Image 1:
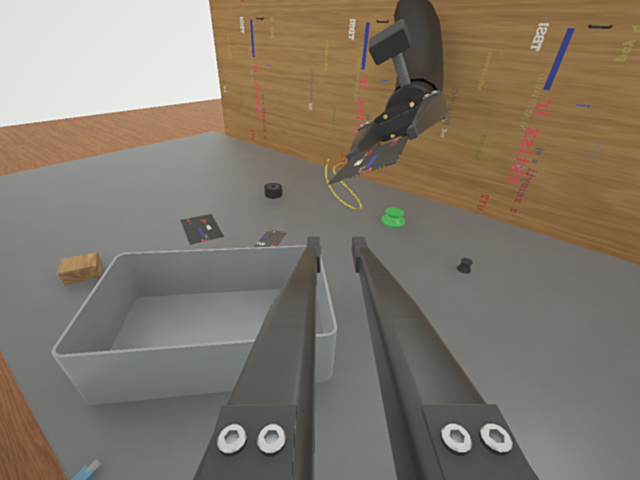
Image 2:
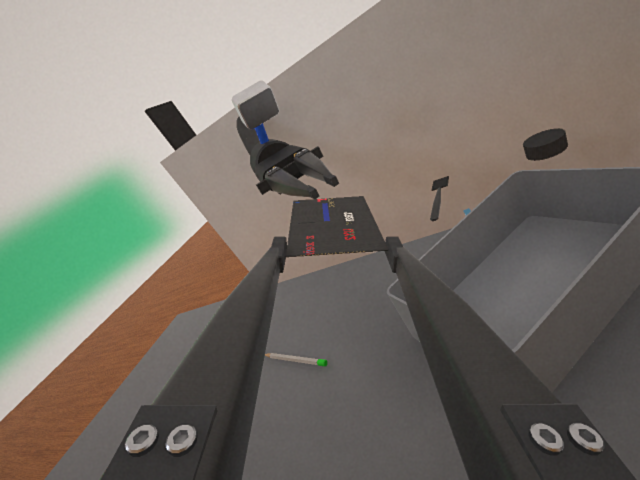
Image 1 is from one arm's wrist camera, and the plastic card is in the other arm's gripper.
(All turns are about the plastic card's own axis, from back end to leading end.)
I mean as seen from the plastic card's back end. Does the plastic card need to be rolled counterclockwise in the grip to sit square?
no
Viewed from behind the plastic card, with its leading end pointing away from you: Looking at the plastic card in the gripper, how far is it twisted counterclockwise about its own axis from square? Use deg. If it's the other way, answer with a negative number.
3
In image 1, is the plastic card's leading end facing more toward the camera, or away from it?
toward
